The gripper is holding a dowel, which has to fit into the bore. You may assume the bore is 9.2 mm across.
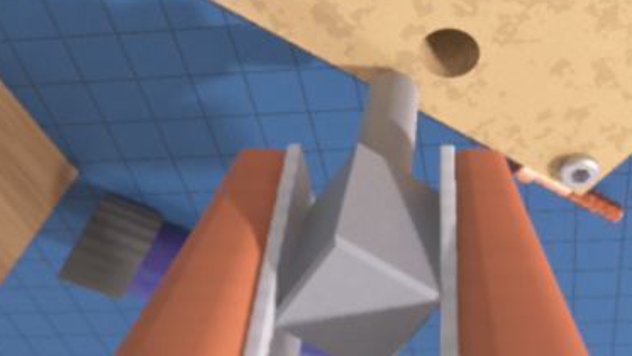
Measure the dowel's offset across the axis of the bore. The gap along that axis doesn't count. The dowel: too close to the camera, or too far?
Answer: Too far
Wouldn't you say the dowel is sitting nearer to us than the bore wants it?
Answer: No
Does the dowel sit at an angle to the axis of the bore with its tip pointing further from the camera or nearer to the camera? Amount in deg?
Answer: 13° further
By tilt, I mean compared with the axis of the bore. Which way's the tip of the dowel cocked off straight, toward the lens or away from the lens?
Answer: Away
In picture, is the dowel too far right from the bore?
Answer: No
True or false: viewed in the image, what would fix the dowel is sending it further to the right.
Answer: True
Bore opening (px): x=449, y=53
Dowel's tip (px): x=393, y=94
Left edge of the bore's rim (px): x=418, y=51
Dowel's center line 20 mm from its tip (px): x=380, y=171
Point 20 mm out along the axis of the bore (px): x=446, y=152
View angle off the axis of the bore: 36°
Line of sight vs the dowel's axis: 27°
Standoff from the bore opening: 2.1 mm
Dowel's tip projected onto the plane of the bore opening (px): x=394, y=85
